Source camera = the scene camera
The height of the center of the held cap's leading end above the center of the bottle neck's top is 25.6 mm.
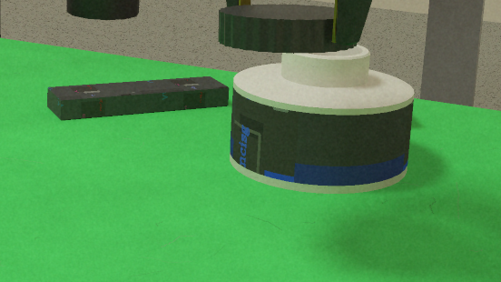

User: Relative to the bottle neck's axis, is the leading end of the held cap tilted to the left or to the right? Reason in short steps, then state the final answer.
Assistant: Leading end at x=287, y=42
10 mm back along its center line: x=288, y=16
If it were straight, that would be at x=289, y=16
The difference has a component of 1.1 px to the left
At about 2.65 px/mm, that's 1.1 / 2.65 = 0.4 mm
Its tail end leans asin(0.4 / 10) = 2° that way, so its leading end points to the right
Final answer: right
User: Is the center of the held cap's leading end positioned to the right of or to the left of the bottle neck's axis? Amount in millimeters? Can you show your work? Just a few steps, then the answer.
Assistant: Leading end at x=287, y=42, bottle neck at x=326, y=48
Gap along the axis ≈ 25.6 mm
Pushed straight on, it lands at x=283, y=107
Its miss has a component of 37.9 px to the left
Scale that way ≈ 2.23 px/mm
Offset = 37.9 / 2.23 = 17.0 mm
Final answer: left, 17.0 mm
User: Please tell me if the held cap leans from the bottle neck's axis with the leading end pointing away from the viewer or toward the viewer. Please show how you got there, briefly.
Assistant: If it were straight, the held cap would be seen about 78° from end-on
It's seen about 82° from end-on
Its tail end leans 82 - 78 = 4° away from the viewer, so its leading end points toward the viewer
Final answer: toward
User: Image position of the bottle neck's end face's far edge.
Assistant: x=326, y=39
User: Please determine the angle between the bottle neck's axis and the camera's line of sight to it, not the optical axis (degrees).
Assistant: 78 deg
